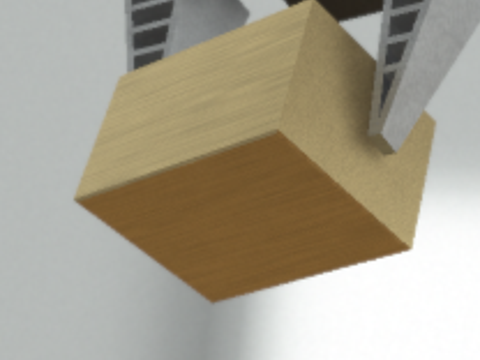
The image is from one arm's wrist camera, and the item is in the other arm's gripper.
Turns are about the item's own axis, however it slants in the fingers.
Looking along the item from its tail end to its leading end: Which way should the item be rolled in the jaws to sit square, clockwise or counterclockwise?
counterclockwise
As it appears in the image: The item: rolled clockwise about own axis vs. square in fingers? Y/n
no
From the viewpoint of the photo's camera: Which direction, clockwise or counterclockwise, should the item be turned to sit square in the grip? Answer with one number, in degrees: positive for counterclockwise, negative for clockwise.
-8
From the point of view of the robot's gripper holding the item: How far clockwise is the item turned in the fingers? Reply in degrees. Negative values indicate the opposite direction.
8
